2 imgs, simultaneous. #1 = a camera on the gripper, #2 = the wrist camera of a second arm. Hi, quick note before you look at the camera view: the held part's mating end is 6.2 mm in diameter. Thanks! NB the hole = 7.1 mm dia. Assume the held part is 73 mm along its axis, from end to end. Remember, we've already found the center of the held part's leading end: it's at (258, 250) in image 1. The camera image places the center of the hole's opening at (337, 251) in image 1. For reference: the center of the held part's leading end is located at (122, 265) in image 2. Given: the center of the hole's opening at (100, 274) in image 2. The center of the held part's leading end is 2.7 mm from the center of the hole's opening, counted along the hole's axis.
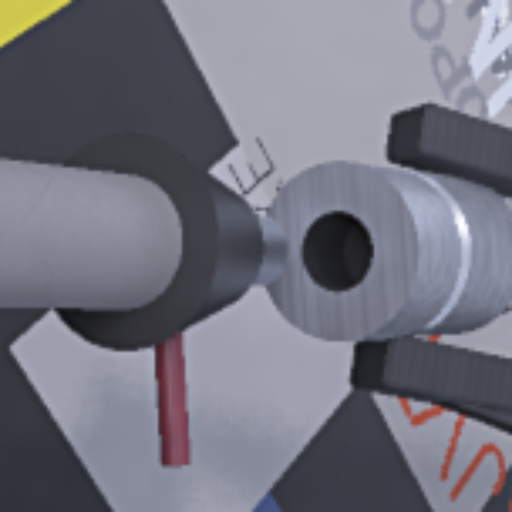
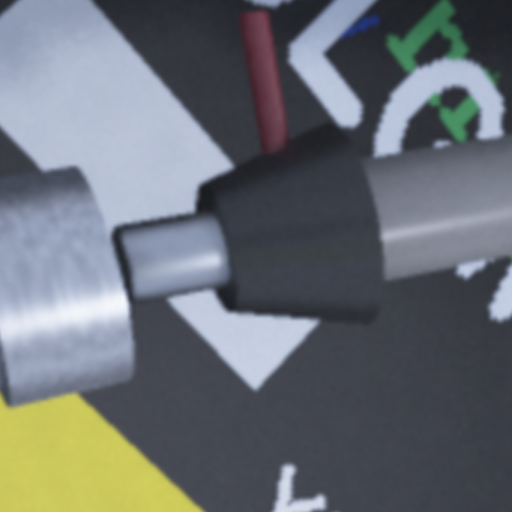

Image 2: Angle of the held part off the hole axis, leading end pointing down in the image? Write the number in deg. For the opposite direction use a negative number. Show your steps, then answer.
Leading end at (122, 265)
30 mm back along its center line: (475, 201)
If it were straight, that would be at (474, 194)
The difference has a component of 6.7 px down in the image
At about 11.78 px/mm, that's 6.7 / 11.78 = 0.6 mm
Its tail end leans asin(0.6 / 30) = 1° that way, so its leading end points up in the image
So: -1
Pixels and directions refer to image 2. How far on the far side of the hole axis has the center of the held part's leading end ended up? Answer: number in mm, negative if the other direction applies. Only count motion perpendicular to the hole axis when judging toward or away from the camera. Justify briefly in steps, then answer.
Image 2: leading end at (122, 265), hole at (100, 274)
Image 1: leading end at (258, 250), hole at (337, 251)
Let g be the gap along the axis, d the offset away from image 2's camera, and s the offset downward in image 2
s ≈ -0.3 mm
In image 2 it looks 1.7 mm out along the axis: 0.99 g - 0.16 d = 1.7
In image 1 it looks 6.7 mm out along the axis: 0.51 g + 0.86 d - 0.02 s = 6.7
Solving: g = 2.7 mm, d = 6.2 mm
So: 6.2
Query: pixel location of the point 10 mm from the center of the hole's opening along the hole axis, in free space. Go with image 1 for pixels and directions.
(273, 249)
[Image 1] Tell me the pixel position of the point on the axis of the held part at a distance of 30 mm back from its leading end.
(15, 234)
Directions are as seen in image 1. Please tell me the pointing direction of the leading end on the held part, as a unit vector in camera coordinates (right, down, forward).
[0.33, 0.01, 0.94]
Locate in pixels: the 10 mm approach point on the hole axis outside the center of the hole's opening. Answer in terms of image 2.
(235, 246)
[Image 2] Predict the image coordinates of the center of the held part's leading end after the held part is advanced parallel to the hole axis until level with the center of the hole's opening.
(85, 272)
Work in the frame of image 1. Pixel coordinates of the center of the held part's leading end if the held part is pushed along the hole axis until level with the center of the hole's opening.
(276, 251)
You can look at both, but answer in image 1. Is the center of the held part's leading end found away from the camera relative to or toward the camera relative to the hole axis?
away
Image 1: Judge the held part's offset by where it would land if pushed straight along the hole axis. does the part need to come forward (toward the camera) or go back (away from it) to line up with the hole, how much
forward, 6.1 mm
